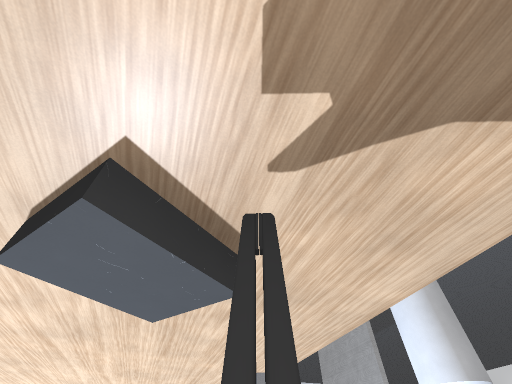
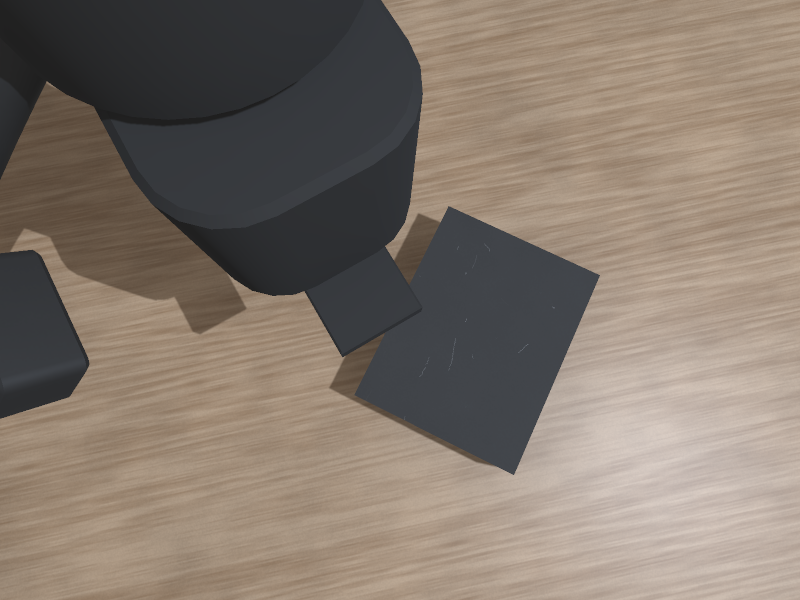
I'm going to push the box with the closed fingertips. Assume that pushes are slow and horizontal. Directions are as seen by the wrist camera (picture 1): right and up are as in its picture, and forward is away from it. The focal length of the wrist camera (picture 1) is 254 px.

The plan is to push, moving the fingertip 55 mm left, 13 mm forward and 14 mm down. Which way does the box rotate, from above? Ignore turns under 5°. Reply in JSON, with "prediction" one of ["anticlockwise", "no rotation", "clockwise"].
{"prediction": "anticlockwise"}

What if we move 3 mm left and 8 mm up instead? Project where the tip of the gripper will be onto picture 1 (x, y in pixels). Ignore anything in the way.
[250, 196]

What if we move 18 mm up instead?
[258, 171]
